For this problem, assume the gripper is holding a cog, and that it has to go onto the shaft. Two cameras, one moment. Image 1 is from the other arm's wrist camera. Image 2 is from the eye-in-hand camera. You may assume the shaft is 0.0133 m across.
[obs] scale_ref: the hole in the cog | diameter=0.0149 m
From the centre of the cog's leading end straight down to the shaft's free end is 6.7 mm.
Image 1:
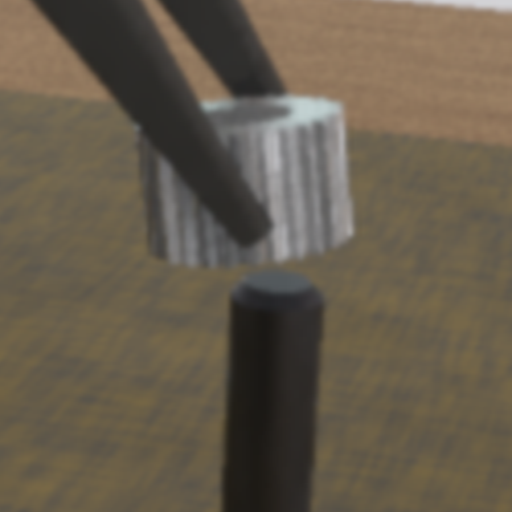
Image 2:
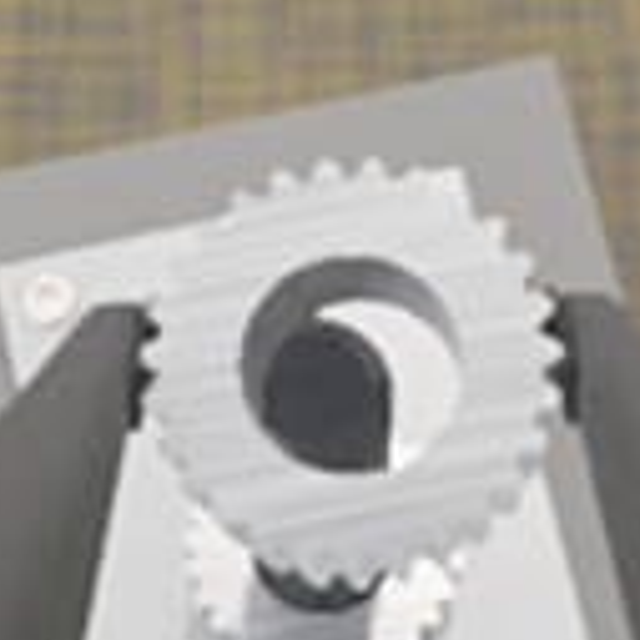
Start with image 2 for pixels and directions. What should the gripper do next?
Tilt the cog's top 3° to the right and 9° further from the camera, pivoting on its leading end. Move the cog 4 mm to the left and 3 mm further from the camera. Then slide it straight on.
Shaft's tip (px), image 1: (278, 281)
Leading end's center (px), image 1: (250, 240)
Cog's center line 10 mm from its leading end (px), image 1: (243, 168)
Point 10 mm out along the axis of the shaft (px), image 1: (282, 212)
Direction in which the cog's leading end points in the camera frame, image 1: [0.09, 0.94, 0.34]
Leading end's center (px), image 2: (361, 402)
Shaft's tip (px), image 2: (310, 388)
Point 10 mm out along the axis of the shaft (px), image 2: (307, 345)
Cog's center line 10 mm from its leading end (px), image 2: (355, 381)
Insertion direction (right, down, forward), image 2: [-0.02, 0.28, 0.96]
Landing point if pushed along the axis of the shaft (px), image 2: (361, 428)
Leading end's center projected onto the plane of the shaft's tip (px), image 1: (248, 287)
